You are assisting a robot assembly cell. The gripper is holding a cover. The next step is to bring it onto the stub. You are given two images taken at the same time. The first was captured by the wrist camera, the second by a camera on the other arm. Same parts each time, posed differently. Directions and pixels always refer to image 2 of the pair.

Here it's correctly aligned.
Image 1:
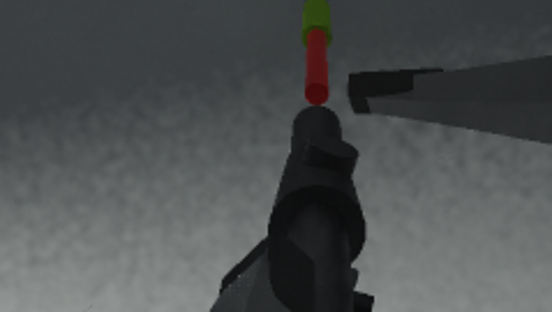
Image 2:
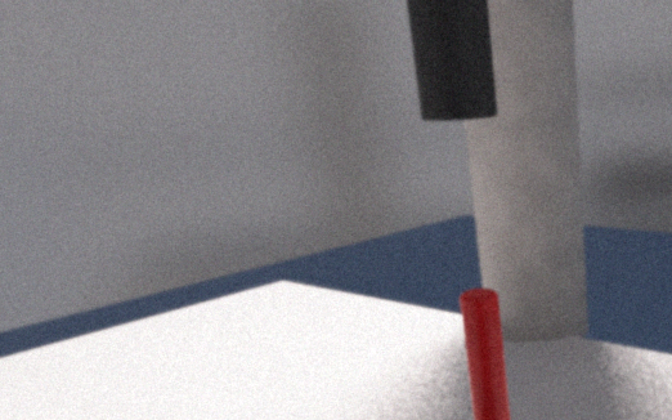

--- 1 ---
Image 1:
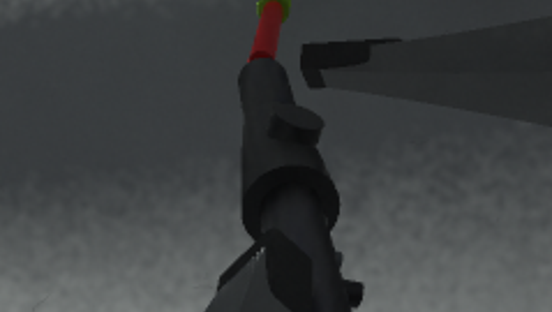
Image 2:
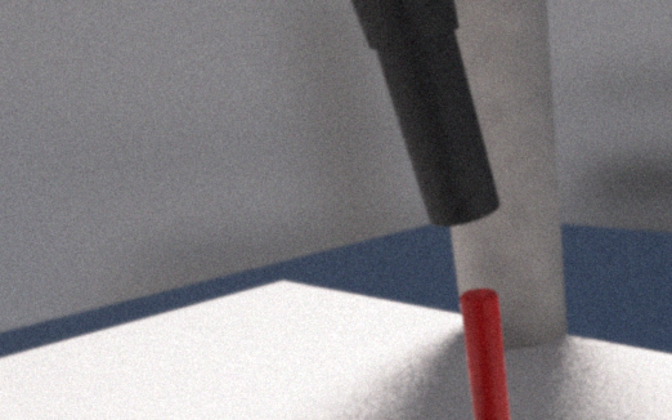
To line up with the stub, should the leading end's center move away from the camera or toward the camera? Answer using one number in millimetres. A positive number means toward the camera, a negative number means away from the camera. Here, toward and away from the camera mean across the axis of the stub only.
-1
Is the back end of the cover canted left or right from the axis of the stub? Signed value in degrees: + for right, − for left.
-10
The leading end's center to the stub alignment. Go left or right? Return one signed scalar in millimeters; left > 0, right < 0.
-1
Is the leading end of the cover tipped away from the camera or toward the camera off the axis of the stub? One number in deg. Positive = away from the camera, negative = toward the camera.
6

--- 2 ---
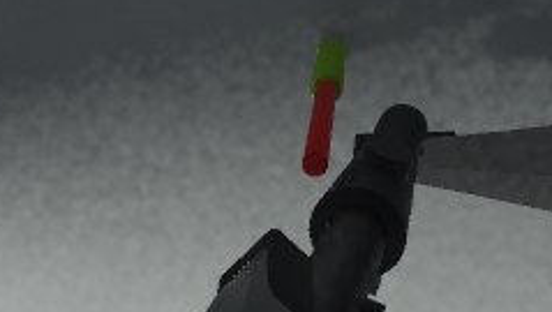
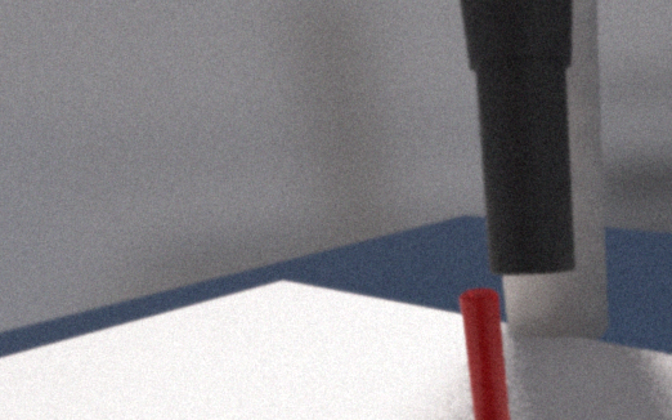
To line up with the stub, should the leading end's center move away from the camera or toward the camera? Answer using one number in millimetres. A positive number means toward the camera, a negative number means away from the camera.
-22
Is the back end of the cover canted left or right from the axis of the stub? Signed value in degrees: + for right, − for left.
1
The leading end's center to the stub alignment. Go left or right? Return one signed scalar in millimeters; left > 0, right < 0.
8
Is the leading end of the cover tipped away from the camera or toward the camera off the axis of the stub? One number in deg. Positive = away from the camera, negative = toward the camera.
-10

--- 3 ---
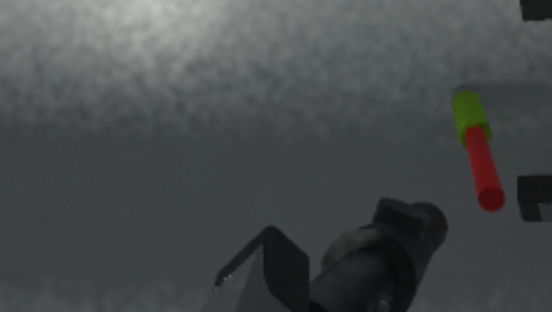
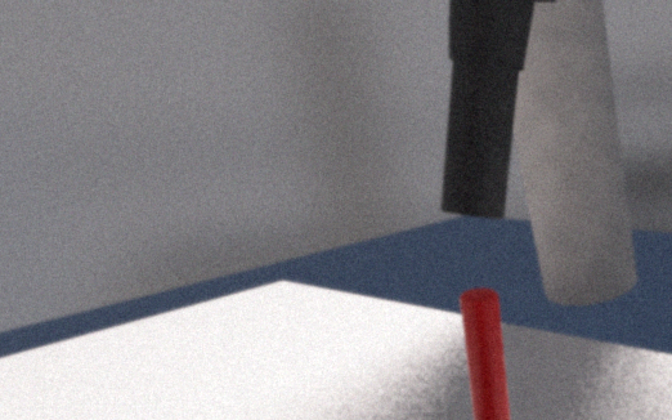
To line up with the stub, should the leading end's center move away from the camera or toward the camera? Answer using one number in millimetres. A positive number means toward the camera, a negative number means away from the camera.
16
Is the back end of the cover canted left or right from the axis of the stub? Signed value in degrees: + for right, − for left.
11
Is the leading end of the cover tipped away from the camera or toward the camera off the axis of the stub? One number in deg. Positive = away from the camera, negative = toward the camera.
-8

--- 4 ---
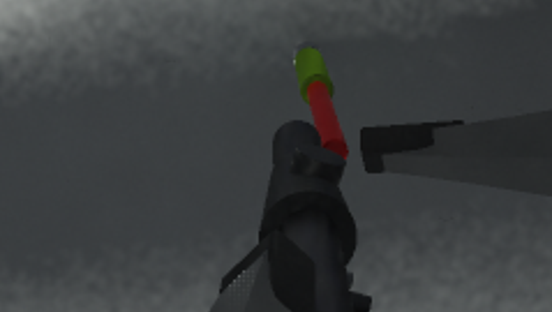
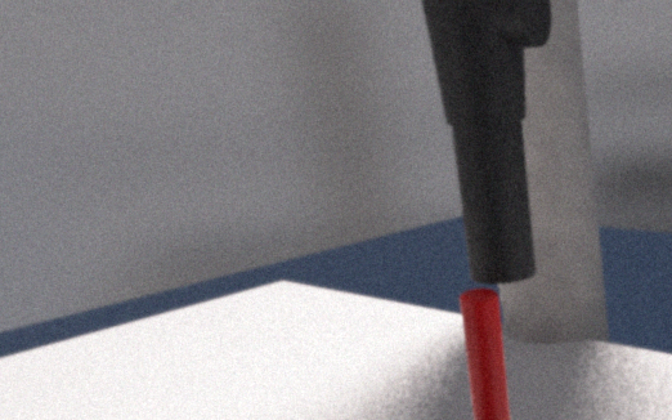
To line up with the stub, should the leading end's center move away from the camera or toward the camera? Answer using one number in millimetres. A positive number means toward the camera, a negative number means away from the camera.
8
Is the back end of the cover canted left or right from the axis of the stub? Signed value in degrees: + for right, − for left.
-1
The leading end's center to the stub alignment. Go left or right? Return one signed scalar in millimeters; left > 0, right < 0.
4
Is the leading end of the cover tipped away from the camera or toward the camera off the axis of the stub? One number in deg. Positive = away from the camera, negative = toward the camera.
-1

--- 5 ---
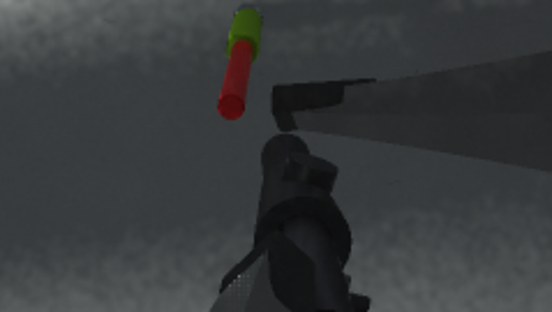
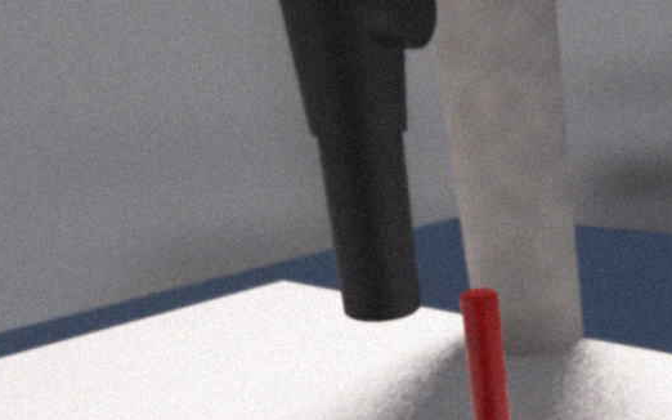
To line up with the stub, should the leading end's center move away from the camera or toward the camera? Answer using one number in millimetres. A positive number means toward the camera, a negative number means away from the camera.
-8
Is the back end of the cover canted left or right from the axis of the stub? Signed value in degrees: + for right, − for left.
2
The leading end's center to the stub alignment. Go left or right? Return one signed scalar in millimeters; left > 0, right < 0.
-14
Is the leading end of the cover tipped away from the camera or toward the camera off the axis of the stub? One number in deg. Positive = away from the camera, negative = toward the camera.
3
